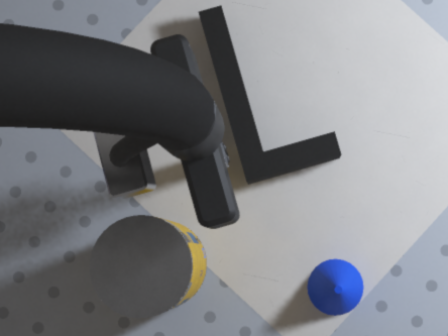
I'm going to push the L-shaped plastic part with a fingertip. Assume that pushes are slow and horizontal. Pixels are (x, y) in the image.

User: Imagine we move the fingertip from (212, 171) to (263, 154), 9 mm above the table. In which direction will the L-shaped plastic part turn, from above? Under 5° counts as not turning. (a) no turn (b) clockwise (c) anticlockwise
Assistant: c
